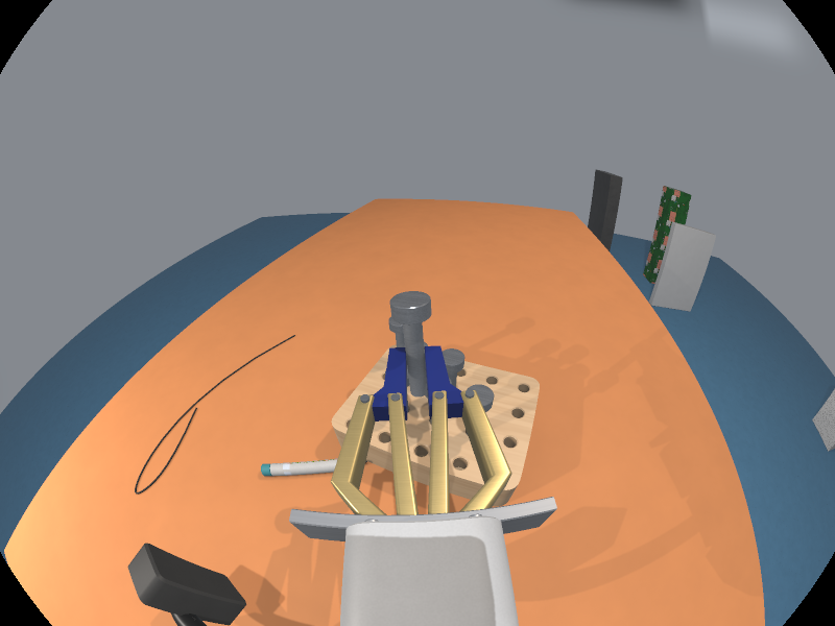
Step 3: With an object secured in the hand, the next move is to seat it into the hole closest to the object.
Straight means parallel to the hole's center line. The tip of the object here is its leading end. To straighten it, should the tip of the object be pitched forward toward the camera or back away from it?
The tip should be pitched back away from the camera.
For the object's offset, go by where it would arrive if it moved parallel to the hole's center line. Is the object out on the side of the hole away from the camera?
Yes
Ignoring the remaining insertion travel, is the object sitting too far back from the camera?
Yes.
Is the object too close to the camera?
No.
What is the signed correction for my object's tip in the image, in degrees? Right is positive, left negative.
-2.4°
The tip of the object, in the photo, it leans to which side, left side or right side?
right
